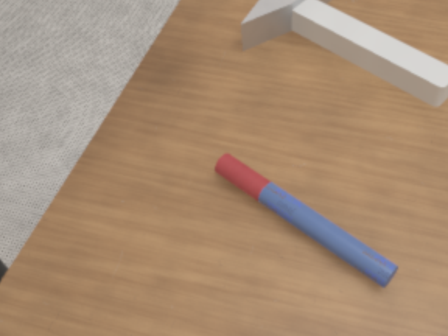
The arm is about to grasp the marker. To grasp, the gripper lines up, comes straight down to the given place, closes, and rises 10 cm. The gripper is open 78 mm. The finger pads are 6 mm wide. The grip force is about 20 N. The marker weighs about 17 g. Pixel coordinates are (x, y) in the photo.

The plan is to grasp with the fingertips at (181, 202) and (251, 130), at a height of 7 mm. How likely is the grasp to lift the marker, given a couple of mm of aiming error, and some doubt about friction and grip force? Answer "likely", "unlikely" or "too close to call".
too close to call
